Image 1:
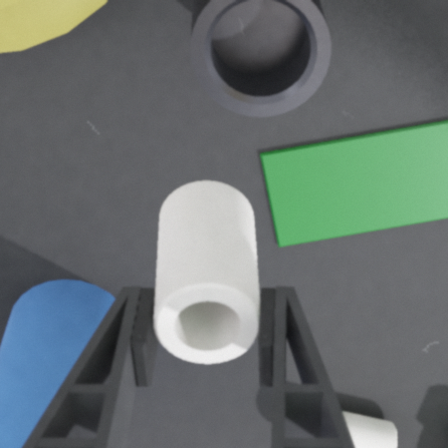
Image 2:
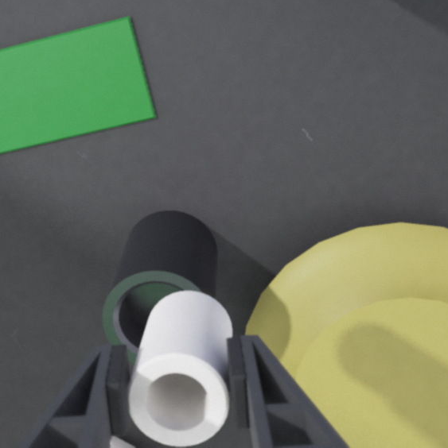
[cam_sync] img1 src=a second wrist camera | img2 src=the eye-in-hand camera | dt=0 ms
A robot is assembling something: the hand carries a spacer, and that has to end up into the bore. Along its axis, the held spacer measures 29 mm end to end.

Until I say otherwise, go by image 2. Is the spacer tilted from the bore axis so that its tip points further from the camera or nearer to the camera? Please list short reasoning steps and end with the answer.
If it were straight, the spacer would be seen about 29° from end-on
It's seen about 24° from end-on
Its back end leans 29 - 24 = 5° nearer to the camera, so its tip points further from the camera
Answer: further
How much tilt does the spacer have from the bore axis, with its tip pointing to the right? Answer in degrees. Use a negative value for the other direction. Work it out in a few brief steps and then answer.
Tip at x=189, y=330
20 mm back along its center line: x=181, y=376
If it were straight, that would be at x=183, y=386
The difference has a component of 3.1 px to the left
At about 5.65 px/mm, that's 3.1 / 5.65 = 0.5 mm
Its back end leans asin(0.5 / 20) = 1° that way, so its tip points to the right
Answer: +1
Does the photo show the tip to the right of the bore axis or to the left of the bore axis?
right
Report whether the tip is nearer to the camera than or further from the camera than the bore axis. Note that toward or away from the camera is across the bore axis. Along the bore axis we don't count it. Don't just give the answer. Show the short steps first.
Image 2: tip at x=189, y=330, bore at x=157, y=321
Image 1: tip at x=206, y=220, bore at x=261, y=51
Let g be the gap along the axis, d the offset away from image 2's camera, and s the offset to the right in image 2
s ≈ 7.4 mm
In image 2 it looks 0.5 mm out along the axis: 0.49 g + 0.87 d - 0.03 s = 0.5
In image 1 it looks 28.6 mm out along the axis: 0.34 g - 0.89 d - 0.29 s = 28.6
Solving: g = 37.4 mm, d = -20.2 mm
Answer: nearer
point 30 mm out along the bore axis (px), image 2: x=144, y=387
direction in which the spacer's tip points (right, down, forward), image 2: [0.12, -0.26, 0.96]
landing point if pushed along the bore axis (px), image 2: x=198, y=255
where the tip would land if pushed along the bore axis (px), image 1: x=207, y=133
